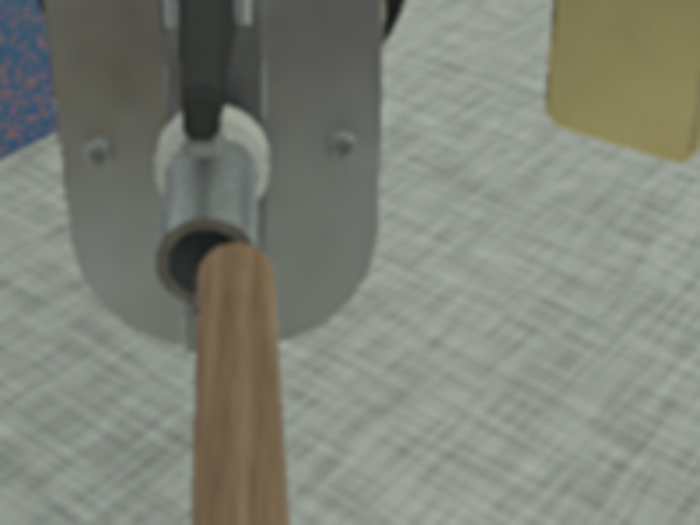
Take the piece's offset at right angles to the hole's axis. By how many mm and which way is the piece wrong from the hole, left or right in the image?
3 mm right
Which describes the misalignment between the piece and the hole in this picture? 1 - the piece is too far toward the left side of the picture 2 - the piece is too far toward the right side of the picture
2
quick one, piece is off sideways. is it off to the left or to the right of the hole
to the right
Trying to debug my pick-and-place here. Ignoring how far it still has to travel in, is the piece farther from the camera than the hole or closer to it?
Closer
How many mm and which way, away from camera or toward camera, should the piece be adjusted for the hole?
3 mm away from the camera.
